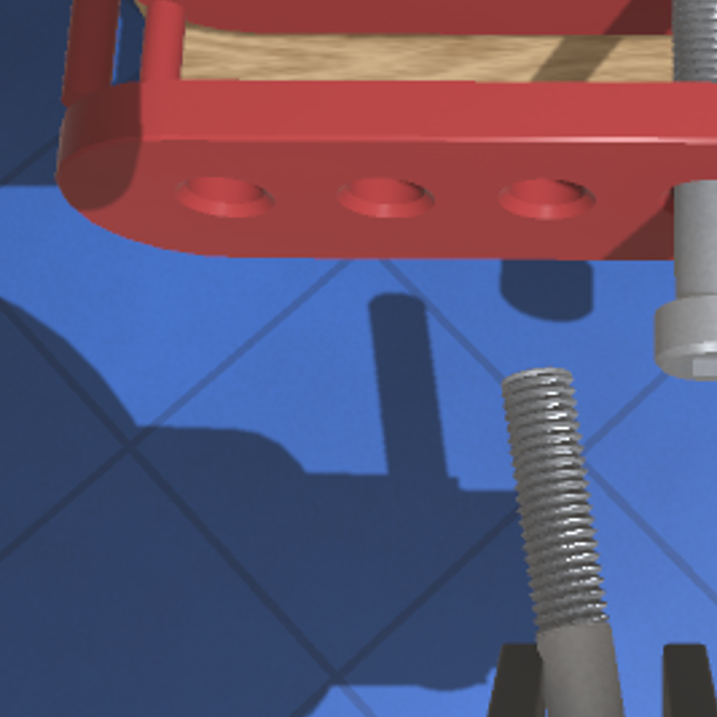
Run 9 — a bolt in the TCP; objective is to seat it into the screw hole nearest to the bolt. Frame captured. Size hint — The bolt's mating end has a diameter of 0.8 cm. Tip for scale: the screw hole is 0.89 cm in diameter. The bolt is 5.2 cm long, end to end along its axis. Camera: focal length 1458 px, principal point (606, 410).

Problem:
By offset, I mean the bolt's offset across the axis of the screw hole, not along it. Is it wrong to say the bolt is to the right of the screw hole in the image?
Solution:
Yes

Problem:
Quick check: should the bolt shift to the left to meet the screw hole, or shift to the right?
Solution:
It should shift to the right.

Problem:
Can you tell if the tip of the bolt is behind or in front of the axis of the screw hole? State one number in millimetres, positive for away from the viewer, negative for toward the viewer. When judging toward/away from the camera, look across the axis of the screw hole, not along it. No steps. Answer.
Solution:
-5.3

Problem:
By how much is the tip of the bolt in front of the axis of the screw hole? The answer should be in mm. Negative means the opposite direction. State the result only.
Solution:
5.3

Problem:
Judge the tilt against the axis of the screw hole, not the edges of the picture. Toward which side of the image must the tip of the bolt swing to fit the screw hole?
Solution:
Right

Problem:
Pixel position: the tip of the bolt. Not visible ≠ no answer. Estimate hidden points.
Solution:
(536, 378)

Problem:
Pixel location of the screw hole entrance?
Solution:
(547, 199)

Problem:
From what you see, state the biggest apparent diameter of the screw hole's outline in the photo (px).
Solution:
77 px

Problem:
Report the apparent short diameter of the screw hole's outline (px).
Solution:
31 px

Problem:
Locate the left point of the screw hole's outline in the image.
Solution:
(508, 198)

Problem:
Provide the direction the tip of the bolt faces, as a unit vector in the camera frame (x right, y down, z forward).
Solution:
[-0.15, -0.95, 0.26]

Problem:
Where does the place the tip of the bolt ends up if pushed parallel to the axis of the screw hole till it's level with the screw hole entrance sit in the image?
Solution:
(539, 179)

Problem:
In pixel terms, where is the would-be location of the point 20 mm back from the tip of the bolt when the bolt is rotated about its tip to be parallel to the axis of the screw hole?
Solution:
(532, 564)
